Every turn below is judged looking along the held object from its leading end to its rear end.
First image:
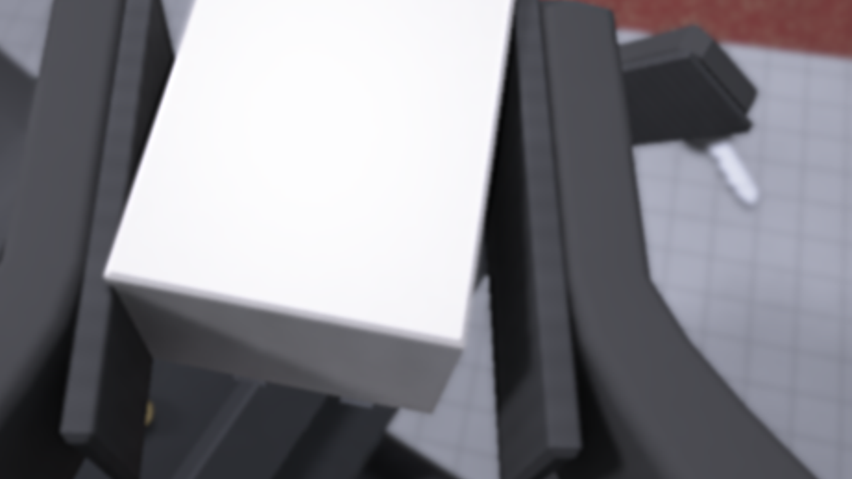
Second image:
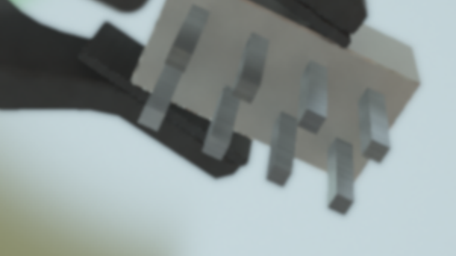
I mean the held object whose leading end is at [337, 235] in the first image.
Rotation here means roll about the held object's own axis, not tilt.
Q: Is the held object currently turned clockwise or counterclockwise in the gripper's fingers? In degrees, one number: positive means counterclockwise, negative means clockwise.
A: 10
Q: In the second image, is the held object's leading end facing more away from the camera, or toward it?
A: Toward
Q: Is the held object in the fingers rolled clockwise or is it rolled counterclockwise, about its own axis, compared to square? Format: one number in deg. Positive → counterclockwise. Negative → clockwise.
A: 10
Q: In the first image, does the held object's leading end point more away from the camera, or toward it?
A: Away
